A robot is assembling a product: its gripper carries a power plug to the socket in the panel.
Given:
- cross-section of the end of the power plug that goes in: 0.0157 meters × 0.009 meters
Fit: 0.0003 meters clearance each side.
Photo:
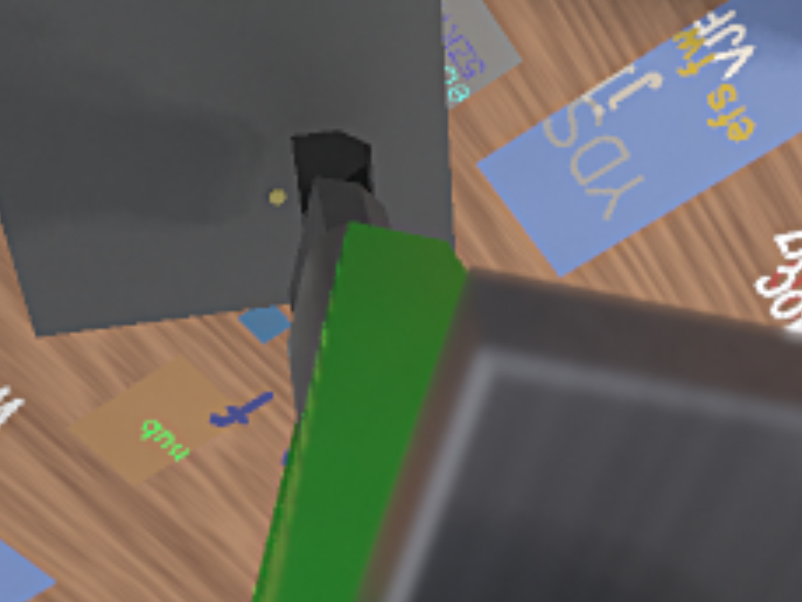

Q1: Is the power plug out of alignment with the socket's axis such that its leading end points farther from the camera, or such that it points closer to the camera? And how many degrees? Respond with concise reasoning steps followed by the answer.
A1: If it were straight, the power plug would be seen about 33° from end-on
It's seen about 28° from end-on
Its rear end leans 33 - 28 = 5° closer to the camera, so its leading end points farther from the camera
Final answer: 5° farther
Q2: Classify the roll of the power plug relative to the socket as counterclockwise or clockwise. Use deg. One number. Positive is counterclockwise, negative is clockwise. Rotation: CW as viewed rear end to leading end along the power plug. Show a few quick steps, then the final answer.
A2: Across its leading end, its midline runs from (301, 234) to (373, 245)
Matched to the socket, that would run from (300, 245) to (374, 234)
So it's rolled about 18° clockwise
Final answer: -18
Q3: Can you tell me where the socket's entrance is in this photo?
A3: (336, 188)
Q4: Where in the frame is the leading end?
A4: (337, 240)
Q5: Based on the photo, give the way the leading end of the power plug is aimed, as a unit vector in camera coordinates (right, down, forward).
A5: [-0.13, -0.56, 0.82]
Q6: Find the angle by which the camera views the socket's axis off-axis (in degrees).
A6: 30
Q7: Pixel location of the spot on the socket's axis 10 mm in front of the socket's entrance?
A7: (343, 229)
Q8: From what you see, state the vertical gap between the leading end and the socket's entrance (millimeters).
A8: 12.5
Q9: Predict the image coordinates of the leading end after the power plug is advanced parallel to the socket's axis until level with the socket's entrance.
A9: (329, 187)
